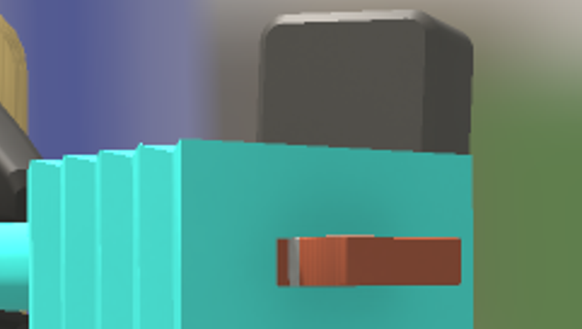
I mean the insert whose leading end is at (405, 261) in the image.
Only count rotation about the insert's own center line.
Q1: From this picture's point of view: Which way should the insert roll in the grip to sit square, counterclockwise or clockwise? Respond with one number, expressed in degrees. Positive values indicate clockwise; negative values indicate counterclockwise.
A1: -2

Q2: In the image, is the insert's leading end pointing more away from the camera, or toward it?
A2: Toward

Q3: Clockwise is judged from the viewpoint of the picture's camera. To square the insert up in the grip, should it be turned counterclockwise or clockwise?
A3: Counterclockwise

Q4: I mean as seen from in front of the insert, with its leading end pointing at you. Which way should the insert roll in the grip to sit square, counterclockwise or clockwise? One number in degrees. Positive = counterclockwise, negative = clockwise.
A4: 2
